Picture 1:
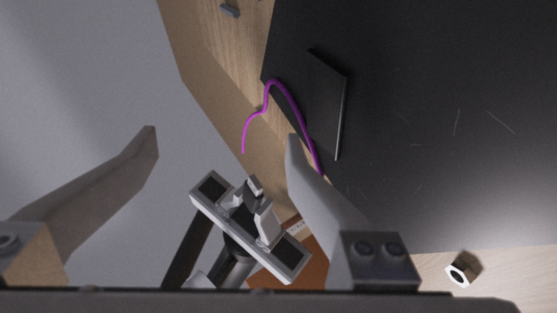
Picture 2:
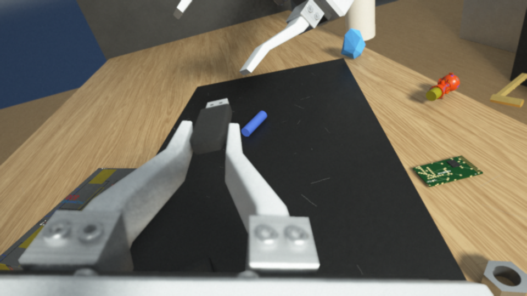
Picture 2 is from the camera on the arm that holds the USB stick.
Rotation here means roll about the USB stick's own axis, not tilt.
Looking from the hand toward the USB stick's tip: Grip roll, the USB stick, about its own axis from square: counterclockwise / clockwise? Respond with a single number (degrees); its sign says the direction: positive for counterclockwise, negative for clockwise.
17
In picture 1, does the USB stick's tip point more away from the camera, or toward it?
toward
